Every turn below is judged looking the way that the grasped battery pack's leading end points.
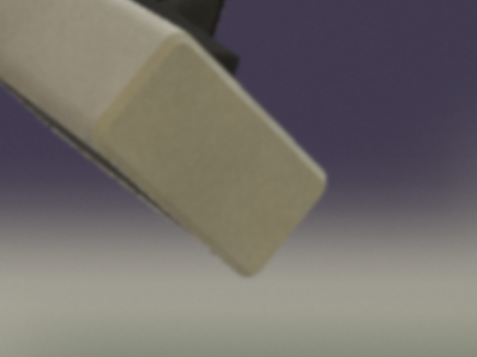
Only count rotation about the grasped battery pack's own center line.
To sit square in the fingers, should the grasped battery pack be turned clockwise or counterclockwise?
Clockwise
